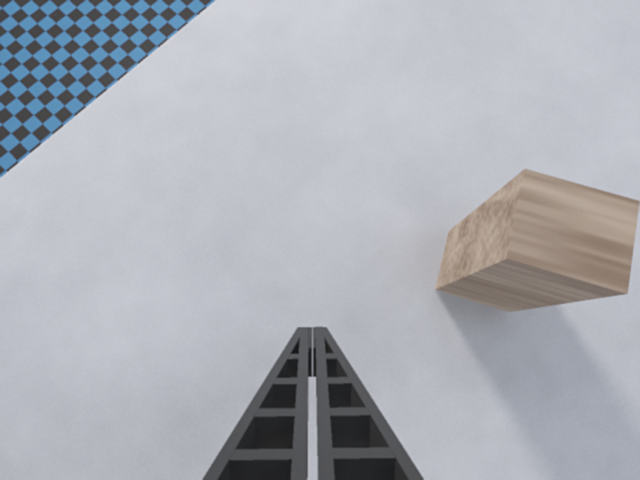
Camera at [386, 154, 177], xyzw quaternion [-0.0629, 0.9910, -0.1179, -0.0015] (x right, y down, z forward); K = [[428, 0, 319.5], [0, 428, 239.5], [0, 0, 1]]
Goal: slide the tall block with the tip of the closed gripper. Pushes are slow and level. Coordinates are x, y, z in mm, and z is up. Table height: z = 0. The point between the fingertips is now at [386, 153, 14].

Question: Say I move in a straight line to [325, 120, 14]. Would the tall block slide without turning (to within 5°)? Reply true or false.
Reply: true
